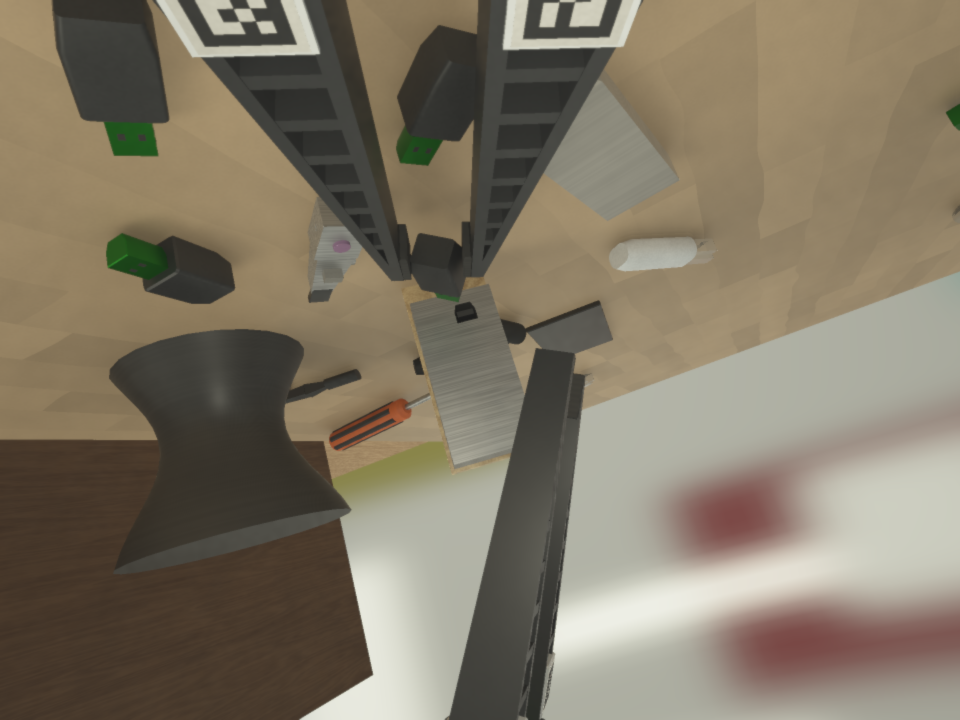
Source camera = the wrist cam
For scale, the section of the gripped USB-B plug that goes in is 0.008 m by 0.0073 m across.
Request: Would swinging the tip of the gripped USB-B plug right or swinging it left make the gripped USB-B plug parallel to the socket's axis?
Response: left
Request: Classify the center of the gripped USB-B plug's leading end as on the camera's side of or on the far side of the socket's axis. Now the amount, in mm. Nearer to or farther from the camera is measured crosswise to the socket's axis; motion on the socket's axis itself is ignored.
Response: far side, 2.3 mm
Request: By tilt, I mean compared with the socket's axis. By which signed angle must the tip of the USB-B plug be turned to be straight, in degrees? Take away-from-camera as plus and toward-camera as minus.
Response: -3°
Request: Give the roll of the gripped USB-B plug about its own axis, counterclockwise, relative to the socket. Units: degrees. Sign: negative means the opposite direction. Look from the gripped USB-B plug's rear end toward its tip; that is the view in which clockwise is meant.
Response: -31
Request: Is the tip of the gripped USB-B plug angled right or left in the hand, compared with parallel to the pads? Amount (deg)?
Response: right, 9°
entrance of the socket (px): (465, 312)
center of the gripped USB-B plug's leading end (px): (450, 291)
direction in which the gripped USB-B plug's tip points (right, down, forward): [0.12, 0.25, 0.96]
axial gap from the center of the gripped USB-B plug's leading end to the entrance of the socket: 14.4 mm
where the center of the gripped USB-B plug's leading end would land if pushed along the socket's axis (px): (451, 306)
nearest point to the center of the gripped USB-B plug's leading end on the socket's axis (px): (465, 296)
